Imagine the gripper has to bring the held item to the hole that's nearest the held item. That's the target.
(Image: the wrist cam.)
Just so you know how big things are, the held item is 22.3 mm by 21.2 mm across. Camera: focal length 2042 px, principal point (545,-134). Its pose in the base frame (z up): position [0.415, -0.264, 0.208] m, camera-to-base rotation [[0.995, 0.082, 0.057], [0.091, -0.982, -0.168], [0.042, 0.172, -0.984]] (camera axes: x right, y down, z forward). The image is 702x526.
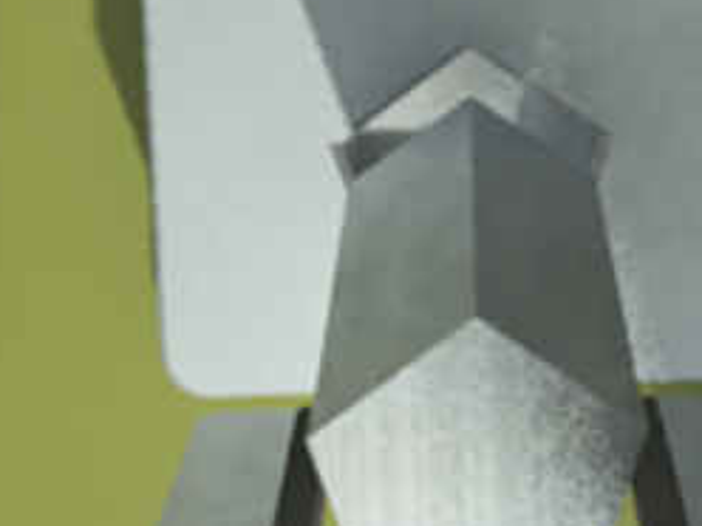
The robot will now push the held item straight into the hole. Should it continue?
Yes. It's lined up and straight, so slide it straight in.
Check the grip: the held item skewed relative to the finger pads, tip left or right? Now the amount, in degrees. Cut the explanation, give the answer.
0.0°
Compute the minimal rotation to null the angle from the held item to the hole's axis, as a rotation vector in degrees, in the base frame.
[0, 0, 0]
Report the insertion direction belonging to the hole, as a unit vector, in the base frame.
[0.00, 0.00, -1.00]
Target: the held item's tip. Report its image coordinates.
(473,220)
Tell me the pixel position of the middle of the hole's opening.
(472,183)
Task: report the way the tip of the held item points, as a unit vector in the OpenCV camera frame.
[-0.04, -0.17, 0.98]
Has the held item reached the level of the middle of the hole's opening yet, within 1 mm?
No
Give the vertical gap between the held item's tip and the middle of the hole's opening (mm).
10.1 mm
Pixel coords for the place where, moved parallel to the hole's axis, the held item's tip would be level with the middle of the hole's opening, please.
(472,183)
